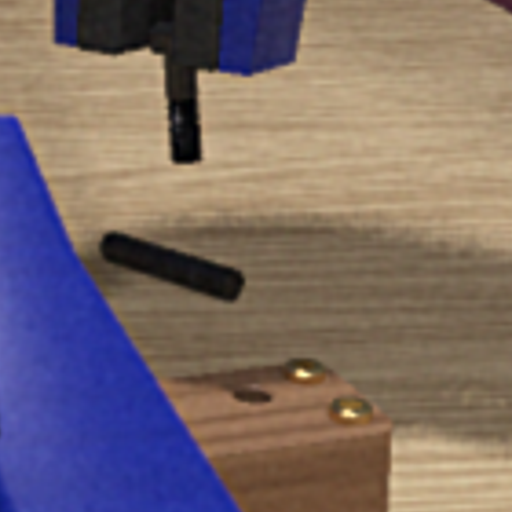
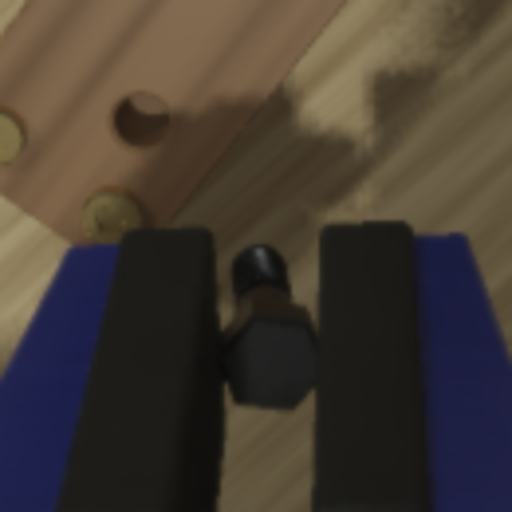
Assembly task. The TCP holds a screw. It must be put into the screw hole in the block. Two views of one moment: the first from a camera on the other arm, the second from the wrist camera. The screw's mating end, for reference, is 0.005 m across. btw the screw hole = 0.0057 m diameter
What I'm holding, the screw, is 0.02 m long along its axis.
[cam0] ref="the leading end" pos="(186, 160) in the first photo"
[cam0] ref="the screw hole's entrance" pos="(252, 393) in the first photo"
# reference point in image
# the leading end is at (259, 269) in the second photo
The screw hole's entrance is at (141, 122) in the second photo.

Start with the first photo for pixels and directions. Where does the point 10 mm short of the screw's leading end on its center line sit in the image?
(182, 93)
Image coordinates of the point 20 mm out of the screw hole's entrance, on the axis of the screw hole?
(257, 262)
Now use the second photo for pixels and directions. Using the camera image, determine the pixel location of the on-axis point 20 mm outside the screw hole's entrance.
(118, 190)
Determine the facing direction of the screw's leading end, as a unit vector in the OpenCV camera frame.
[-0.15, -0.26, 0.95]
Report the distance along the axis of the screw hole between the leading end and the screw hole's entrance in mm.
32 mm
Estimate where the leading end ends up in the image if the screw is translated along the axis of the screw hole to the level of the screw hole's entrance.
(273, 151)
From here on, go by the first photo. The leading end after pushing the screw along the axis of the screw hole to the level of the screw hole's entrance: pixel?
(181, 364)
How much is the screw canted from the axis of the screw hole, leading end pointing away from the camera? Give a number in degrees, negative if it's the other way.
-2
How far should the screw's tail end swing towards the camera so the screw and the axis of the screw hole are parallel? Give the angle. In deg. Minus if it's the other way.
+2
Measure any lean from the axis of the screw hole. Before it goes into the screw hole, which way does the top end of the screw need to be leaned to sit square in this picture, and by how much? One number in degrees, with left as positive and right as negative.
-5°
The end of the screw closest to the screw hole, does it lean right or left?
It leans right.
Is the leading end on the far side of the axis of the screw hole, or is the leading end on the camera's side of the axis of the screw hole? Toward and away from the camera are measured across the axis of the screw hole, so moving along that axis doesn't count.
far side
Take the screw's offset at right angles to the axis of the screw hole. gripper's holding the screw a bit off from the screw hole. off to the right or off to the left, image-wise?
to the left
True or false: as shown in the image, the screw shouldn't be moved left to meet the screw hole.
True
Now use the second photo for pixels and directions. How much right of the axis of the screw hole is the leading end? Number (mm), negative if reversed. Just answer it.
+14
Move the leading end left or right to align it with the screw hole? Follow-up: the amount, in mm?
left, 14 mm
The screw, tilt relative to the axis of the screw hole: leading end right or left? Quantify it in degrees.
left, 5°
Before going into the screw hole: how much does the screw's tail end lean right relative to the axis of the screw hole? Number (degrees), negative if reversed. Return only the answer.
+5
